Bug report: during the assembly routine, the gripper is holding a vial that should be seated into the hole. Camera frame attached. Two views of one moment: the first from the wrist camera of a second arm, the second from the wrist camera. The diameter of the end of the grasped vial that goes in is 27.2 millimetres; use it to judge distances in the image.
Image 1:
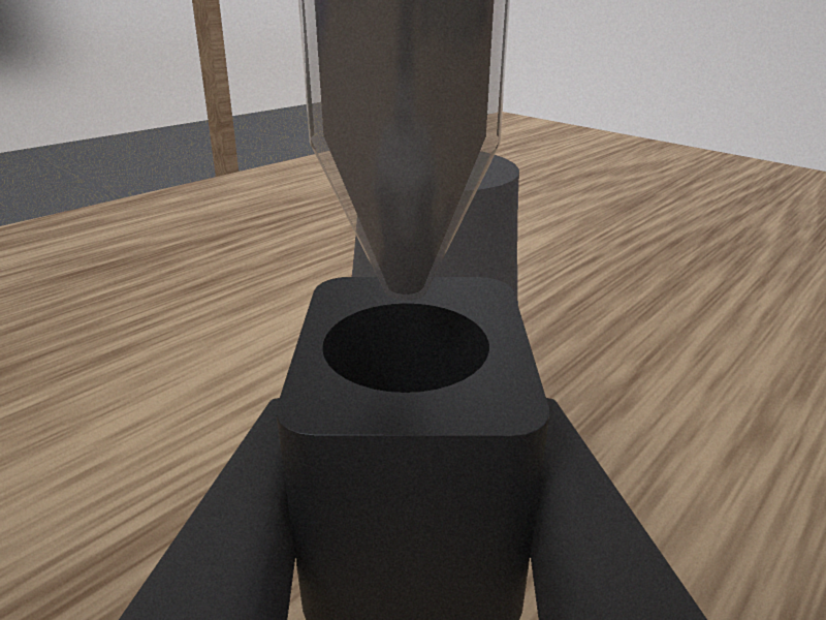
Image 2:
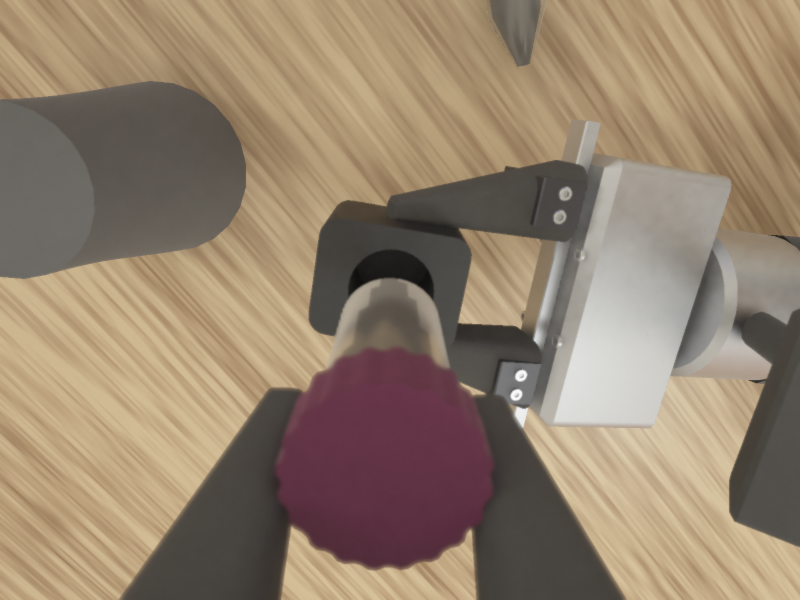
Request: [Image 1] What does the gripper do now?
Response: It's lined up and straight, so slide it straight in.
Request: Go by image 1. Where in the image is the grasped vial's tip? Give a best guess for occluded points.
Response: (405, 290)
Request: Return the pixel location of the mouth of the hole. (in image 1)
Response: (406, 342)
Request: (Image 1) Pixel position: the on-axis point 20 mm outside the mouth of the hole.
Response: (405, 232)
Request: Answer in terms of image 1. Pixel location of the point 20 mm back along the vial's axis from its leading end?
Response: (405, 169)
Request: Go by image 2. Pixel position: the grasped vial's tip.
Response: (390, 300)
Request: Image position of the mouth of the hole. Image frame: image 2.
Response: (391, 291)
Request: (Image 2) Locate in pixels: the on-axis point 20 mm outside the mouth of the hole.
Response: (390, 310)
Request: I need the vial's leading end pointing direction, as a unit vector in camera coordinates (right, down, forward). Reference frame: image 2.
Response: [-0.01, -0.29, 0.96]
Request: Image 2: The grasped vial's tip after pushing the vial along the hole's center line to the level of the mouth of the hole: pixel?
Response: (391, 291)
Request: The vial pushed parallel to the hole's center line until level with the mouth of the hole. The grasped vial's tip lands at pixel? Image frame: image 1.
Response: (406, 342)
